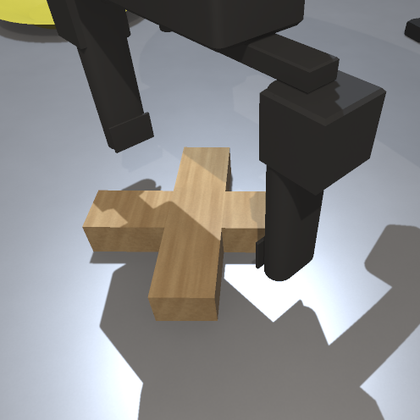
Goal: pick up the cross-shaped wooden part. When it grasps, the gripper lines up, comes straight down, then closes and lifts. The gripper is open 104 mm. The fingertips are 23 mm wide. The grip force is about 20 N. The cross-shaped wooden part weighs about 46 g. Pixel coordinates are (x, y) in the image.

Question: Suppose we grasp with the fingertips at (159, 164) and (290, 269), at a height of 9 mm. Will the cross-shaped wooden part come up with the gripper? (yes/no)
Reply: yes
